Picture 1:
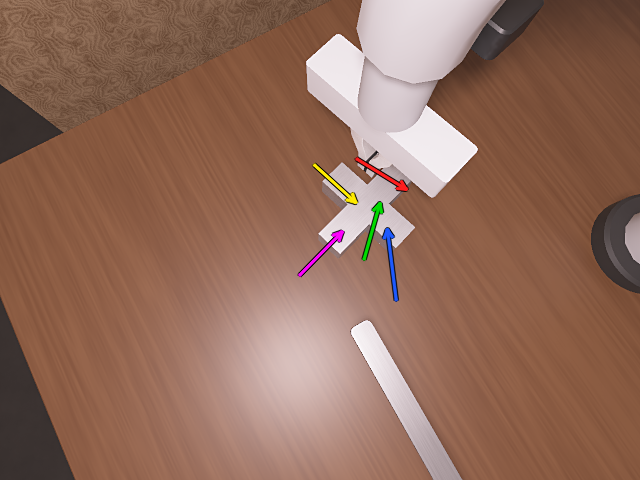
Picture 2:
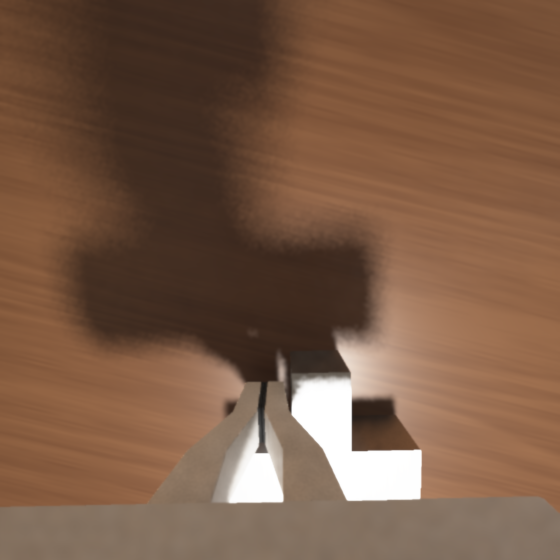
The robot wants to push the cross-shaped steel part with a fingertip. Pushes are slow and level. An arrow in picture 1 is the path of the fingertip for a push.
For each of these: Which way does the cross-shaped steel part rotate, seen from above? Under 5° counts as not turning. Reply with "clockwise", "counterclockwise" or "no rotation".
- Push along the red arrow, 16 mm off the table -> clockwise
